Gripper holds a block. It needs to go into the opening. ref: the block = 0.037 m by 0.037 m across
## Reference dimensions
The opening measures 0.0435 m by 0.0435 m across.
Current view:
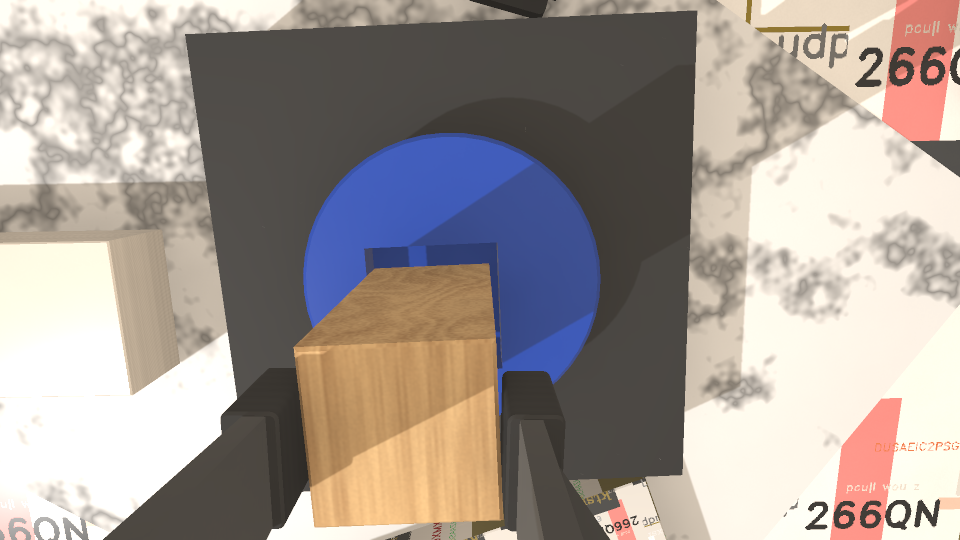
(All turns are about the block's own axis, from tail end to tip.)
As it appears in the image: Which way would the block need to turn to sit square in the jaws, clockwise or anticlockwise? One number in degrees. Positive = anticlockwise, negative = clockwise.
-3

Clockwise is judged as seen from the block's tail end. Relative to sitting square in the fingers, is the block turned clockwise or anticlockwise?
Anticlockwise

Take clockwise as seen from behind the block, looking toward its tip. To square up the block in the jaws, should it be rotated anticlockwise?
No

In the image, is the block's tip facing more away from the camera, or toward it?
Away
